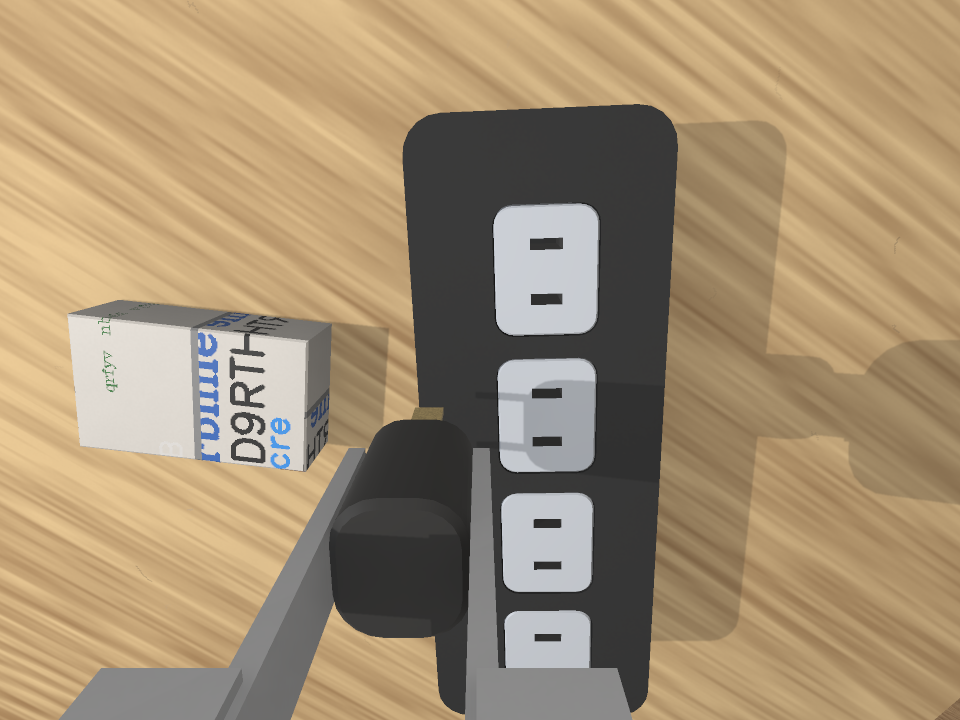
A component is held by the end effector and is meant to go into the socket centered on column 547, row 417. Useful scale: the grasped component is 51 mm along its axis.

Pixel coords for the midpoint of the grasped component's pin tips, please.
(430, 436)
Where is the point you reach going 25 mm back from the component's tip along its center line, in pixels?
(418, 488)
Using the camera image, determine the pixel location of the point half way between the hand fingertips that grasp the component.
(420, 477)
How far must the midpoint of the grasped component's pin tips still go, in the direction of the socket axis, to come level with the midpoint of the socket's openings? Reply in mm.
13.8 mm
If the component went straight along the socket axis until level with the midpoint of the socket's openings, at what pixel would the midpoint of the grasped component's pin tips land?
(436, 414)
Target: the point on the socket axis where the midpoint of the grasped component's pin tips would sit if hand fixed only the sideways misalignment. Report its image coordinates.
(551, 440)
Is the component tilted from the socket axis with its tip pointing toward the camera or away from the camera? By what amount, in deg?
1.3° away
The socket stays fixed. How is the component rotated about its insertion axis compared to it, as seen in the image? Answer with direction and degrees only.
clockwise 2.0 degrees
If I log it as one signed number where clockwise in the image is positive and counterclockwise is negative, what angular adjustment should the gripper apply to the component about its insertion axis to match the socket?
-2.0°
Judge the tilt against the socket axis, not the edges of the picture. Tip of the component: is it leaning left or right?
Left.
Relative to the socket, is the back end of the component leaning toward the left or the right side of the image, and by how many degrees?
Toward the right side, 2.2 degrees
